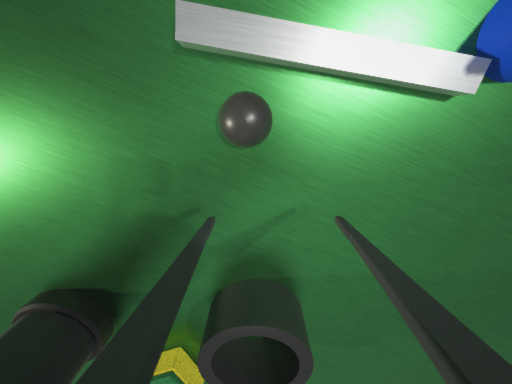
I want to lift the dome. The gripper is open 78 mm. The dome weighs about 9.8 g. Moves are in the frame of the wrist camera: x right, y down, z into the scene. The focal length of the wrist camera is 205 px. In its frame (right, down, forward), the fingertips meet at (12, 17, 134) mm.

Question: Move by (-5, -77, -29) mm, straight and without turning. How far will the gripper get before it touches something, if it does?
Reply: All the way

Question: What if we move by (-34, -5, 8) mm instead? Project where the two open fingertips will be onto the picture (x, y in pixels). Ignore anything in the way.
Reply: (169, 209) and (281, 209)
